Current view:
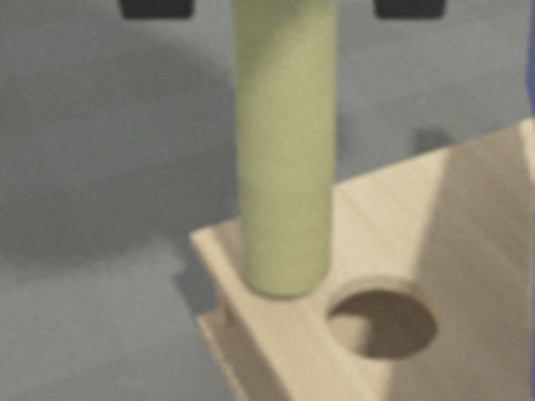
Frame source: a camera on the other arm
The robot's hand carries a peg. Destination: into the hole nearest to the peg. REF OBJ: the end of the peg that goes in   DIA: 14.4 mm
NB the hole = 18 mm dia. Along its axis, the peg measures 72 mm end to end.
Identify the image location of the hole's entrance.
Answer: (382, 315)
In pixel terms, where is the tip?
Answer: (287, 262)
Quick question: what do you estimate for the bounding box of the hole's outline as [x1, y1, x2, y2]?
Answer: [324, 274, 440, 361]
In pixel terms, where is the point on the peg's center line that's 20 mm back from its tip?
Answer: (286, 162)
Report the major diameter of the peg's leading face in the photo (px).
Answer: 90
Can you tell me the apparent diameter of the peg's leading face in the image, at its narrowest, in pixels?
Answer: 63
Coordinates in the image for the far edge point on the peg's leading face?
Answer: (289, 232)
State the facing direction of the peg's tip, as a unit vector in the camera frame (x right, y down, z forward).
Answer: [-0.03, 0.87, 0.49]
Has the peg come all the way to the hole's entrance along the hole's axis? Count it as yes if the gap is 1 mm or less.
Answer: No
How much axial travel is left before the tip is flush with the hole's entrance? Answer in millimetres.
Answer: 3.3 mm
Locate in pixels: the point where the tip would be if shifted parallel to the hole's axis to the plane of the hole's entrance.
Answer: (287, 278)
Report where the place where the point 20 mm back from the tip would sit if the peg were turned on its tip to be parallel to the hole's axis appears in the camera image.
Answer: (286, 162)
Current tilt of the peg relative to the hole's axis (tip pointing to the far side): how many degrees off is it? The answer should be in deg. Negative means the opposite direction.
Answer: 0.0
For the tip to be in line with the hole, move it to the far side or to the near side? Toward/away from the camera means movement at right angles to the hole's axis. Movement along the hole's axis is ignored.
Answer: Near side
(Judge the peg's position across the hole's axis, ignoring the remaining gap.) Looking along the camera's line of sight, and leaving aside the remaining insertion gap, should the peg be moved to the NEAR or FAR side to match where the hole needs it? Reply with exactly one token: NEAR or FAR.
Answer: NEAR
